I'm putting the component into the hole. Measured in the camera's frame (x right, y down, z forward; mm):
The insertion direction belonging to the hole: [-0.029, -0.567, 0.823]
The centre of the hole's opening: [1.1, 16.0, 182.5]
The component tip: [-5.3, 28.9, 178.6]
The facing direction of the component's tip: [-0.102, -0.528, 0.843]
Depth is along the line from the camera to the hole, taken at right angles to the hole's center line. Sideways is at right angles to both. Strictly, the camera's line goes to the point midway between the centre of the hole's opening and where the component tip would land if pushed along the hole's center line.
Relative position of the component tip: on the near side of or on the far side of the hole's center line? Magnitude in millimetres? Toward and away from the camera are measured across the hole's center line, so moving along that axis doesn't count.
Far side, 8.3 mm

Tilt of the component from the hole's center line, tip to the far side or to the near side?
Far side

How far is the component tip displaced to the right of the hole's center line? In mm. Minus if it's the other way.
-6.8

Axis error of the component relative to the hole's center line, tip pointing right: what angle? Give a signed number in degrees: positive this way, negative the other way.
-4
